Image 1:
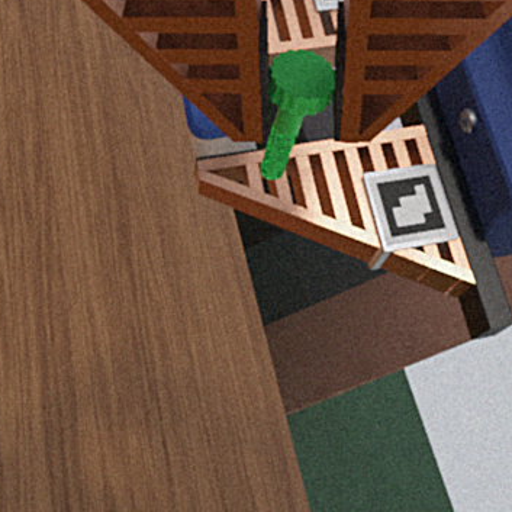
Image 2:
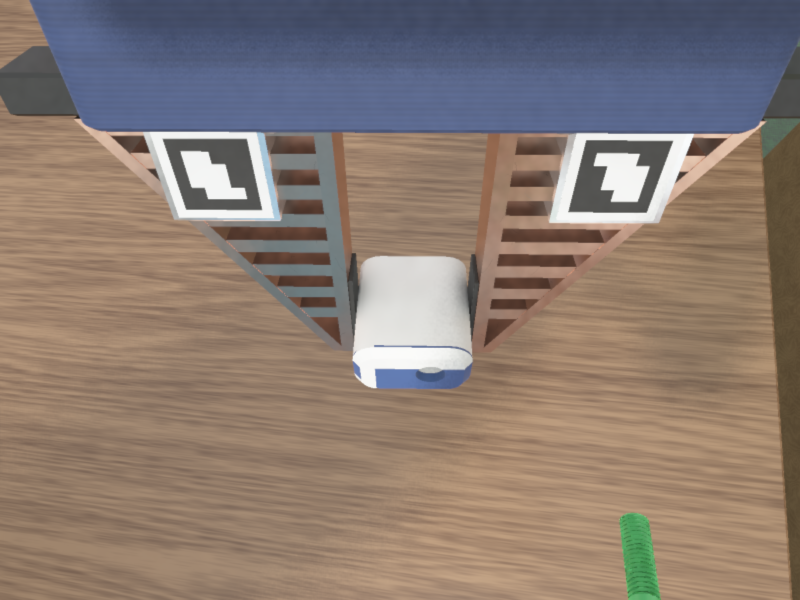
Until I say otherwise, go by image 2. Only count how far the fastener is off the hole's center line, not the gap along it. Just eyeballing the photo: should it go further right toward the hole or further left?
It should go further left.

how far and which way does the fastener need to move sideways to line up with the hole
29.1 mm left

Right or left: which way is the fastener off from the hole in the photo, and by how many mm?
Right, 29.1 mm

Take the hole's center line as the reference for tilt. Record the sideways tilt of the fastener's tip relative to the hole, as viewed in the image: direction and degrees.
Right, 8°

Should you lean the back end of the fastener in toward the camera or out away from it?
away

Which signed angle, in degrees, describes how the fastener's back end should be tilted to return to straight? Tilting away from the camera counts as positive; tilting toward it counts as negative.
+18°

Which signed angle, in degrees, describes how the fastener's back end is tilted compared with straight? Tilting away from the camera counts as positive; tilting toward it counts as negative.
-18°
